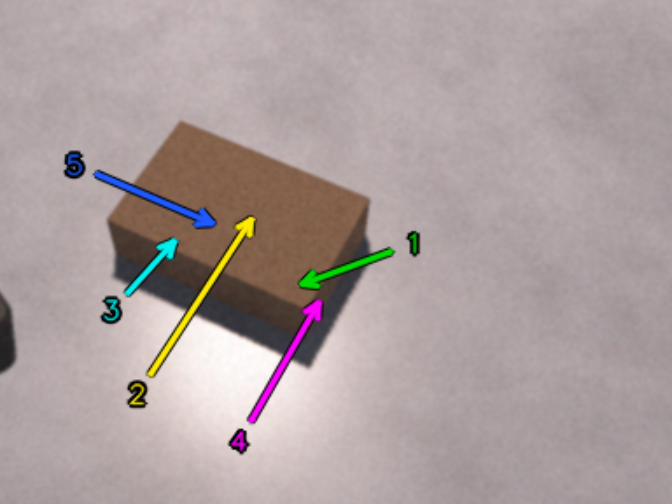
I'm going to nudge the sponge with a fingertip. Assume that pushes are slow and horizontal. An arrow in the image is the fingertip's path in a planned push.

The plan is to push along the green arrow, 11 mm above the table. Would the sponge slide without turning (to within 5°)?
No
